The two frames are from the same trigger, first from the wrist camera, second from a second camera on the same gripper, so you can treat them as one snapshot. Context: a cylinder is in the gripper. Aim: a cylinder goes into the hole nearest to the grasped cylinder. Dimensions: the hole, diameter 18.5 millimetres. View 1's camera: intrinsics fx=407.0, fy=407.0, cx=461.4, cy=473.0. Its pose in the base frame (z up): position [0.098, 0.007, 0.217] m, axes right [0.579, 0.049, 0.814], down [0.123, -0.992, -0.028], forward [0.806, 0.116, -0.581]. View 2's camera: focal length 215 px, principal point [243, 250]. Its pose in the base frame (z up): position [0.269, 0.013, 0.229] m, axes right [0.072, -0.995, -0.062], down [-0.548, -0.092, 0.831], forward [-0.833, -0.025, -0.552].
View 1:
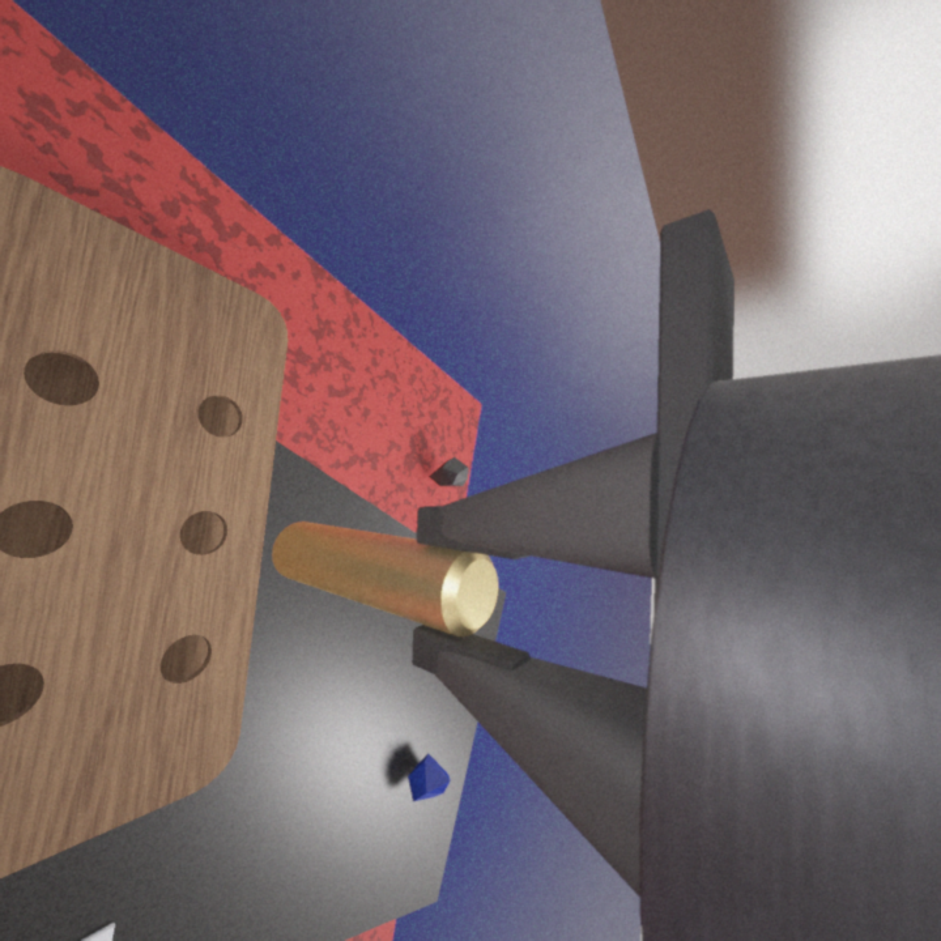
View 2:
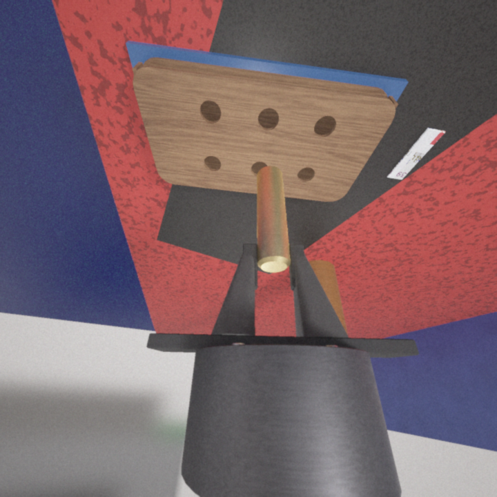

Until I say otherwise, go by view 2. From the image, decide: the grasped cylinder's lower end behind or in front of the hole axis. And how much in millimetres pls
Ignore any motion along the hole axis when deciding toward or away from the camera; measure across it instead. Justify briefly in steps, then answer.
View 2: leading end at [269, 174], hole at [268, 119]
View 1: leading end at [297, 549], hole at [204, 532]
Let g be the gap along the axis, d the offset away from view 2's camera, and s the offset to the right in view 2
s ≈ 0.7 mm
In view 2 it looks 33.0 mm out along the axis: 0.43 g + 0.9 d = 33.0
In view 1 it looks 25.5 mm out along the axis: 0.39 g - 0.88 d + 0.27 s = 25.5
Solving: g = 71.0 mm, d = 2.7 mm
Answer: 2.7 mm behind
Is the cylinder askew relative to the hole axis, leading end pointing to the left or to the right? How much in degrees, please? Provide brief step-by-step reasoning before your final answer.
Leading end at [269, 174]
50 mm back along its center line: [272, 233]
If it were straight, that would be at [269, 230]
The difference has a component of 2.7 px to the right
At about 1.74 px/mm, that's 2.7 / 1.74 = 1.6 mm
Its back end leans asin(1.6 / 50) = 2° that way, so its leading end points to the left
Answer: 2° left
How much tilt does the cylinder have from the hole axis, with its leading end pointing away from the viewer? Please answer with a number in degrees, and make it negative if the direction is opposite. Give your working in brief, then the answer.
Leading end at [269, 174]
50 mm back along its center line: [272, 233]
If it were straight, that would be at [269, 230]
The difference has a component of 4.0 px away from the viewer
At about 1.08 px/mm, that's 4.0 / 1.08 = 3.7 mm
Its back end leans asin(3.7 / 50) = 4° that way, so its leading end points toward the viewer
Answer: -4
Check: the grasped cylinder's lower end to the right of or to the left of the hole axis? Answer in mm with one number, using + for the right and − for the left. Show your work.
Leading end at [269, 174], hole at [268, 119]
Gap along the axis ≈ 71.6 mm
Pushed straight in, it lands at [269, 123]
Its miss has a component of 0.8 px to the right
Scale that way ≈ 1.15 px/mm
Offset = 0.8 / 1.15 = 0.7 mm
Answer: 0.7
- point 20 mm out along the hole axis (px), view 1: [227, 535]
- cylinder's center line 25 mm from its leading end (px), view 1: [343, 560]
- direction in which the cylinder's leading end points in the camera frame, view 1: [-0.77, -0.01, 0.64]
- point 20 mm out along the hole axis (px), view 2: [268, 131]
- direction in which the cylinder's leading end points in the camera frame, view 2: [0.02, -0.87, 0.49]
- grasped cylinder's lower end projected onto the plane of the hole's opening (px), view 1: [197, 535]
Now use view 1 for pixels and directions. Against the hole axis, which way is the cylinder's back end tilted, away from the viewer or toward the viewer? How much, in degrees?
3° toward
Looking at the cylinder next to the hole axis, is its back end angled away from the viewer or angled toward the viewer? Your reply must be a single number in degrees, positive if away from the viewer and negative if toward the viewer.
-3
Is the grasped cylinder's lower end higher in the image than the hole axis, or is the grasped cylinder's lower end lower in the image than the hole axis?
lower
